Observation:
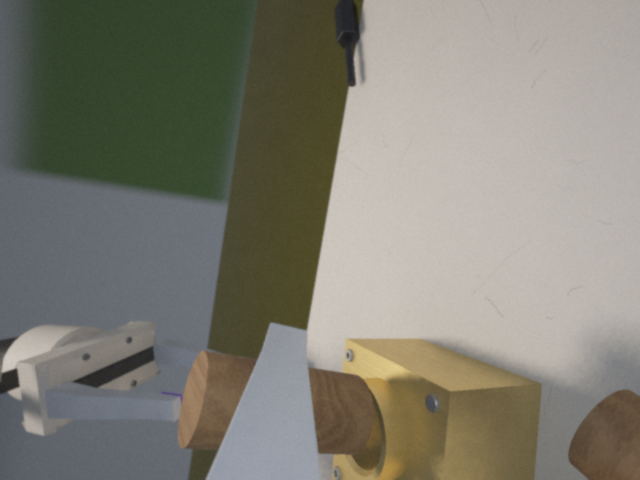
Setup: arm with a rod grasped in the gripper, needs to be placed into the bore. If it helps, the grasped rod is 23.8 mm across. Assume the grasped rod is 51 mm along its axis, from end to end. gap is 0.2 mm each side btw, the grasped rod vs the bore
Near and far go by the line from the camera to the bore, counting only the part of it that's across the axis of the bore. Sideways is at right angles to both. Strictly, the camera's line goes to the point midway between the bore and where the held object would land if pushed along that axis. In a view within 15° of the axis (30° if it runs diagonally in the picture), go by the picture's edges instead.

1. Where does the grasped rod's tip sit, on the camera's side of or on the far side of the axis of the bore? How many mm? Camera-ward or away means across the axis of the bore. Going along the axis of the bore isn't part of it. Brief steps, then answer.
Leading end at (350, 412), bore at (357, 429)
Gap along the axis ≈ 4.7 mm
Pushed straight in, it lands at (362, 411)
Its miss has a component of 7.5 px towards the camera
Scale that way ≈ 1.57 px/mm
Offset = 7.5 / 1.57 = 4.8 mm
Final answer: 4.8 mm to the camera's side
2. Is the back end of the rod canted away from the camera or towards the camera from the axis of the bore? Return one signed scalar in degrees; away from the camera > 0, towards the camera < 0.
-6
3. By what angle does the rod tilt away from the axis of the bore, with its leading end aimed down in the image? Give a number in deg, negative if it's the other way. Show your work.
Leading end at (350, 412)
50 mm back along its center line: (197, 397)
If it were straight, that would be at (189, 429)
The difference has a component of 30.2 px up in the image
At about 4.13 px/mm, that's 30.2 / 4.13 = 7.3 mm
Its back end leans asin(7.3 / 50) = 8° that way, so its leading end points down in the image
Final answer: 8
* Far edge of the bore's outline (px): (340, 430)
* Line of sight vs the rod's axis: 55°
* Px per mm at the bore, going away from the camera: 1.5
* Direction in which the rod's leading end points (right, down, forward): [0.86, 0.28, 0.43]
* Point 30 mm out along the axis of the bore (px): (272, 439)
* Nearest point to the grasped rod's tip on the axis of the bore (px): (345, 430)
